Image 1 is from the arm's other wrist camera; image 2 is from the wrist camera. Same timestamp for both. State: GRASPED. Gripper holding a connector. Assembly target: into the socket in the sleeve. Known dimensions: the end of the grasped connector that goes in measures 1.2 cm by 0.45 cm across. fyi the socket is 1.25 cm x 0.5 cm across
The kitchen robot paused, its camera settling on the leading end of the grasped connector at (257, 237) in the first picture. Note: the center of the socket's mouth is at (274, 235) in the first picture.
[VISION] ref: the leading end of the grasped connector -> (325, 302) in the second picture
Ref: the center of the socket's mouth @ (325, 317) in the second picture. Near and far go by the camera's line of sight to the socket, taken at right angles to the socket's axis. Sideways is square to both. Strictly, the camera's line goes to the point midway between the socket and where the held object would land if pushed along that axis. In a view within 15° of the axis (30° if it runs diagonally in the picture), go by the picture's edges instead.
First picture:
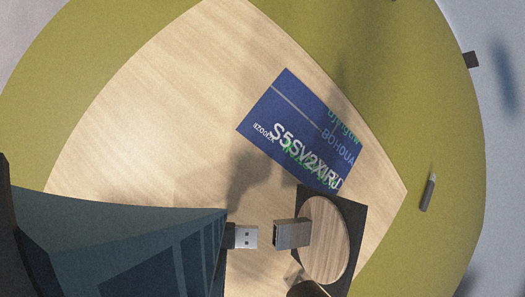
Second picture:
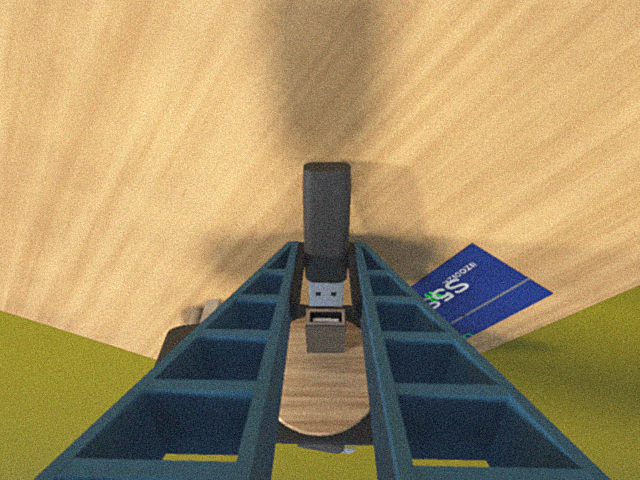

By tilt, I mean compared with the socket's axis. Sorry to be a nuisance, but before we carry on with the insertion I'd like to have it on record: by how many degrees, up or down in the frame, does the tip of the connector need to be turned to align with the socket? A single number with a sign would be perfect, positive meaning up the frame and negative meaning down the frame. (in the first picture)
+6°

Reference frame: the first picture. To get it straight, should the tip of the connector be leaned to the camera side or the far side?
Lean it 12° to the far side.

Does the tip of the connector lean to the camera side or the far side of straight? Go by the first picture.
It leans to the camera side, by 12°.
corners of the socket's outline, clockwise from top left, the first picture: (273, 223), (277, 226), (275, 247), (272, 243)
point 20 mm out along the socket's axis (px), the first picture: (237, 238)
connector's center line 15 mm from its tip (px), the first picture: (228, 235)
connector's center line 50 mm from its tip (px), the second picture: (326, 169)
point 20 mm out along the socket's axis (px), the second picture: (326, 283)
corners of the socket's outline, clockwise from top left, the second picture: (309, 311), (341, 311), (342, 322), (309, 322)
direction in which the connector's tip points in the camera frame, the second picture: [0.00, 0.87, 0.50]
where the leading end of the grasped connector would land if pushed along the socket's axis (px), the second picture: (325, 316)
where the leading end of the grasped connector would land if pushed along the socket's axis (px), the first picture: (274, 235)
